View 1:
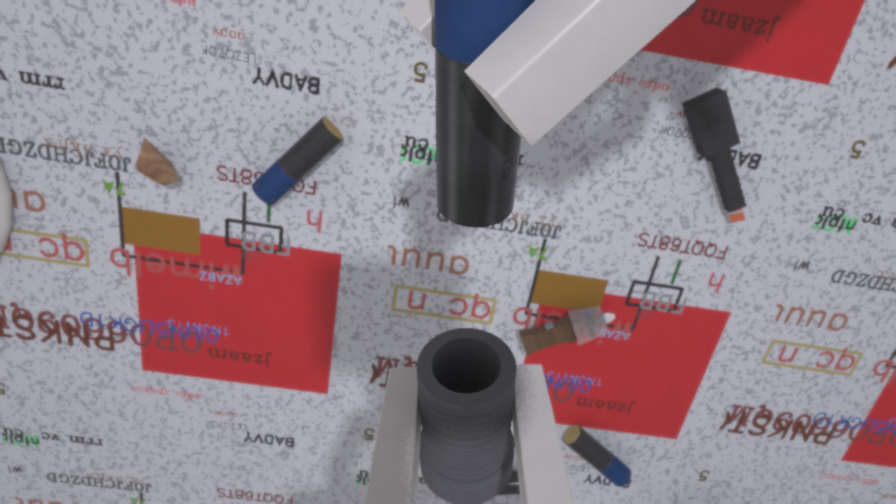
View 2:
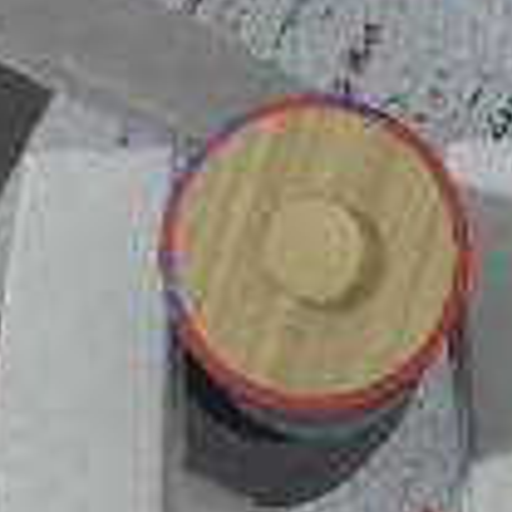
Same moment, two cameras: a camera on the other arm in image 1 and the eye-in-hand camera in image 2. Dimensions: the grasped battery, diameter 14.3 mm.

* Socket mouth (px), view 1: (466, 364)
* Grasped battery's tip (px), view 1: (474, 203)
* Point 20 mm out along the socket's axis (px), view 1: (466, 305)
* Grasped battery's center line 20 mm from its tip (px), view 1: (480, 105)
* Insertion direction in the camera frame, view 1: [0.02, 0.76, 0.65]
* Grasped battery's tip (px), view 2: (315, 320)
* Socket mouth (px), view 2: (276, 333)
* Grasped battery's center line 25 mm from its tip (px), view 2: (315, 290)
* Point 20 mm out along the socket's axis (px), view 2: (289, 316)
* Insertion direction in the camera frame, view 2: [-0.04, 0.31, 0.95]
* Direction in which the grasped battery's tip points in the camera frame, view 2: [0.03, 0.31, 0.95]
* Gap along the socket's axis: 46.0 mm
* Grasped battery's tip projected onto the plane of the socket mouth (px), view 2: (278, 358)
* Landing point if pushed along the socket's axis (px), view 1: (473, 360)
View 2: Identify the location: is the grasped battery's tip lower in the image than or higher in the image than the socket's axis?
Lower
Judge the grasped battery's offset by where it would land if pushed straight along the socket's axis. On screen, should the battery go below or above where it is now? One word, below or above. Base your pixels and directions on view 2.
above
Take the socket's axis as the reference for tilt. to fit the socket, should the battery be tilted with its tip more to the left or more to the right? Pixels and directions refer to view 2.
left
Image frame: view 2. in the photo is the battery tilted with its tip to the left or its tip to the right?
right
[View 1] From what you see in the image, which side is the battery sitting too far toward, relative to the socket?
The right
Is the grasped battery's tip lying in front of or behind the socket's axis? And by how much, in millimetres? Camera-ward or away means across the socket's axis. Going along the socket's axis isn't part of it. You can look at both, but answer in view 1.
1.1 mm behind
